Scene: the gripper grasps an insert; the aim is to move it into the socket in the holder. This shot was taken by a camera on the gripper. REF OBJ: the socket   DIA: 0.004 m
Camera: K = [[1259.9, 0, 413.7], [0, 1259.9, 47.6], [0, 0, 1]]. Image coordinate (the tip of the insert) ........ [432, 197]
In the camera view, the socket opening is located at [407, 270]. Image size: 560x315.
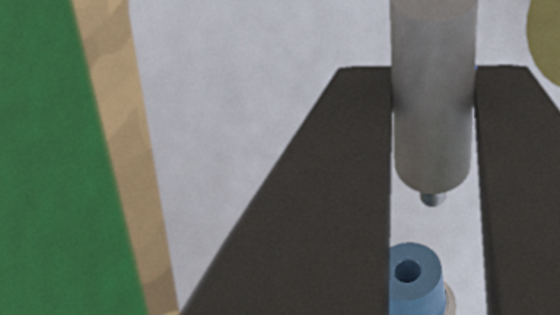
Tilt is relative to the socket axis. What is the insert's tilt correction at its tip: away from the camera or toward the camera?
The tip needs 2° toward the camera.
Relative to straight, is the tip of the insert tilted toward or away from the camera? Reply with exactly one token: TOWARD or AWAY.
AWAY
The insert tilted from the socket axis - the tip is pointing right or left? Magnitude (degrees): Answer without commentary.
4° left
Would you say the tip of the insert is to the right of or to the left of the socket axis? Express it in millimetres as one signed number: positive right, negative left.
5.0
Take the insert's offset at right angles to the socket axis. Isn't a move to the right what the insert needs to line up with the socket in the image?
No
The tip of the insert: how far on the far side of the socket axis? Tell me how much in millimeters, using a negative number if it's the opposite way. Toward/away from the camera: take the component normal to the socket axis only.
1.1
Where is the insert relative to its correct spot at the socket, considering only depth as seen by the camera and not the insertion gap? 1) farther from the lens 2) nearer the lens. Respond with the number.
1
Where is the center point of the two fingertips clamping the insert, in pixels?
[432, 76]
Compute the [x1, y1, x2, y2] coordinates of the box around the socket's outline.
[394, 259, 420, 282]
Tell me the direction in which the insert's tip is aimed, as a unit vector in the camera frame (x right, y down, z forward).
[0.01, 0.67, 0.74]
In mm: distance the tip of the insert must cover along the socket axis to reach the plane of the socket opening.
15.5 mm
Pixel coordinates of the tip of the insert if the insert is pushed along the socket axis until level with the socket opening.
[440, 259]
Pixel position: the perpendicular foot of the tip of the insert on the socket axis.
[397, 208]
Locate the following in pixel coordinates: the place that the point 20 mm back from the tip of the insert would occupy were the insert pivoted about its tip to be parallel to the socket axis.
[420, 103]
